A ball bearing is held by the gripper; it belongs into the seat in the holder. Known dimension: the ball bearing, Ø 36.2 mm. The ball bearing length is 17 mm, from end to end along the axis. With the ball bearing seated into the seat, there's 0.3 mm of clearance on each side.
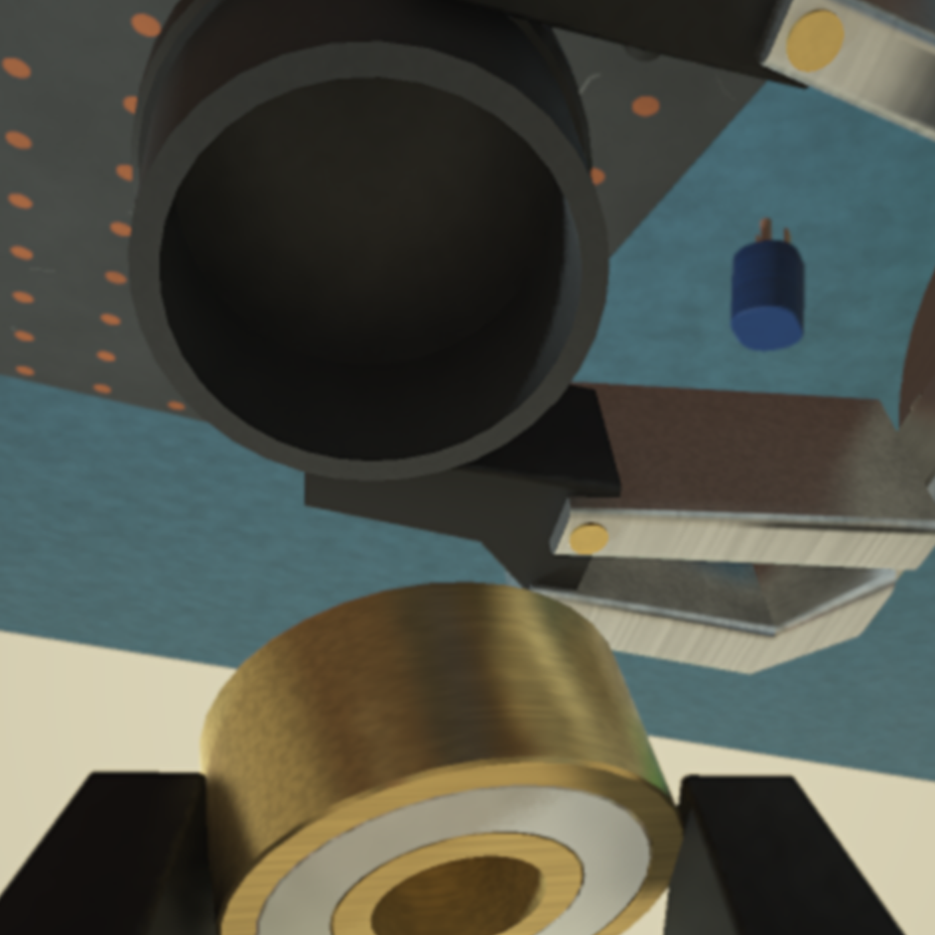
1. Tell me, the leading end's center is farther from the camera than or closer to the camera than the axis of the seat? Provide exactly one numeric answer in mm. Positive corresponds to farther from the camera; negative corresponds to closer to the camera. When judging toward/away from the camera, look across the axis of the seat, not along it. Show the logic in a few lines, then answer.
Leading end at (416, 735), seat at (374, 296)
Gap along the axis ≈ 31.8 mm
Pushed straight in, it lands at (396, 490)
Its miss has a component of 193.8 px farther from the camera
Scale that way ≈ 8.69 px/mm
Offset = 193.8 / 8.69 = 22.3 mm
So: +22.3
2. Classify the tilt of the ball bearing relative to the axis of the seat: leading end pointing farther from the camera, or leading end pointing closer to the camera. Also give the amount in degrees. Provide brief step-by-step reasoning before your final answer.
If it were straight, the ball bearing would be seen about 53° from end-on
It's seen about 53° from end-on
Its tail end leans 53 - 53 = 0°
So: 0°
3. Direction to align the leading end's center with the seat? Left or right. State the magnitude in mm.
0.6 mm left
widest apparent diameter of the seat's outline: 422 px
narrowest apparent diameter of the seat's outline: 381 px
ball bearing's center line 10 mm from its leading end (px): (441, 832)
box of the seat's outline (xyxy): [159, 78, 581, 461]
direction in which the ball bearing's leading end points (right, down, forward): [-0.23, -0.75, 0.63]
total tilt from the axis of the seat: 8°
